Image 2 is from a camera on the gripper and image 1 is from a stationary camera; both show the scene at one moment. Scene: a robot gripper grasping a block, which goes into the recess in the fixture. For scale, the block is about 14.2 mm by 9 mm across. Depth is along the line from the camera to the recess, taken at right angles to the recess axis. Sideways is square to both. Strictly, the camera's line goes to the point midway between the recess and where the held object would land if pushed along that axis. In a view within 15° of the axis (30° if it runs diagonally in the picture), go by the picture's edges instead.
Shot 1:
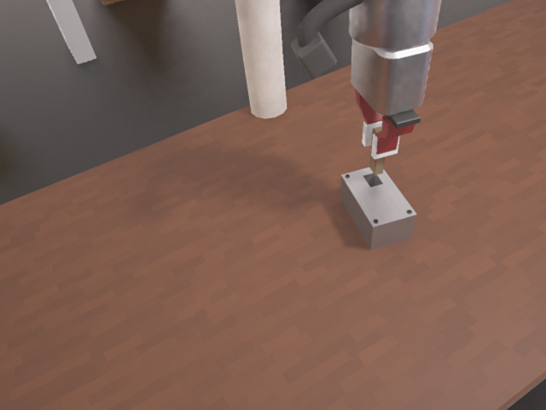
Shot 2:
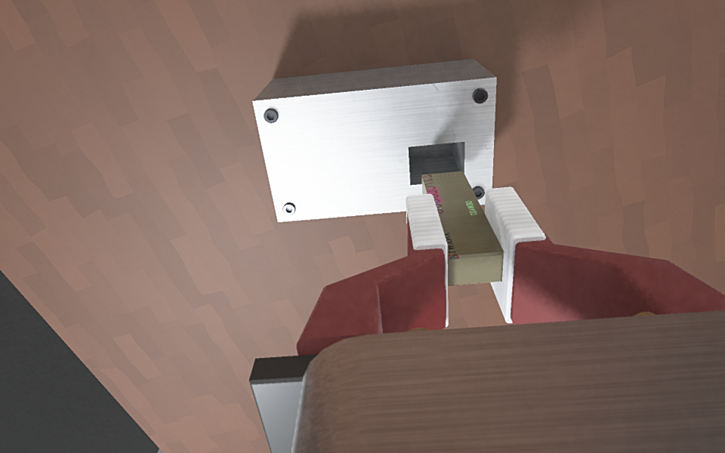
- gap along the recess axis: 12.0 mm
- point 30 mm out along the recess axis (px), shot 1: (374, 158)
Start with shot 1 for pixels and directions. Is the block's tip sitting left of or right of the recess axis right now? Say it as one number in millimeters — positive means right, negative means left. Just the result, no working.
2.4
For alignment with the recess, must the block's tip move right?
no
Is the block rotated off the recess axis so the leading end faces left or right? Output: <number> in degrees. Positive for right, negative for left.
0.0
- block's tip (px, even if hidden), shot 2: (442, 184)
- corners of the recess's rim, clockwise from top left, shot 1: (362, 175), (375, 172), (383, 183), (370, 187)
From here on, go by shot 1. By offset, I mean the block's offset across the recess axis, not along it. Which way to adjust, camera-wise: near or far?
Near.
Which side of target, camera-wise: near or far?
Far.
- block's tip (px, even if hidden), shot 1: (376, 170)
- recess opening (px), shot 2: (436, 164)
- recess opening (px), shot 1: (372, 179)
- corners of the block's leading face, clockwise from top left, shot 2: (423, 175), (460, 172), (460, 192), (424, 196)
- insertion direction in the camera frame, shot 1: [0.10, 0.69, 0.71]
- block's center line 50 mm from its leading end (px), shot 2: (472, 264)
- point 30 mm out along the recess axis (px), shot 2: (449, 199)
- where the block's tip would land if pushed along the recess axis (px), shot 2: (437, 171)
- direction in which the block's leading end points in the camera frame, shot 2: [0.00, -0.49, 0.87]
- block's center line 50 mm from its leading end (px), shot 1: (379, 132)
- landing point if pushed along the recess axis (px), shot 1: (375, 178)
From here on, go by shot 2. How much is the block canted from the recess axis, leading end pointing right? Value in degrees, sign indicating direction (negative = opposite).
-0.4
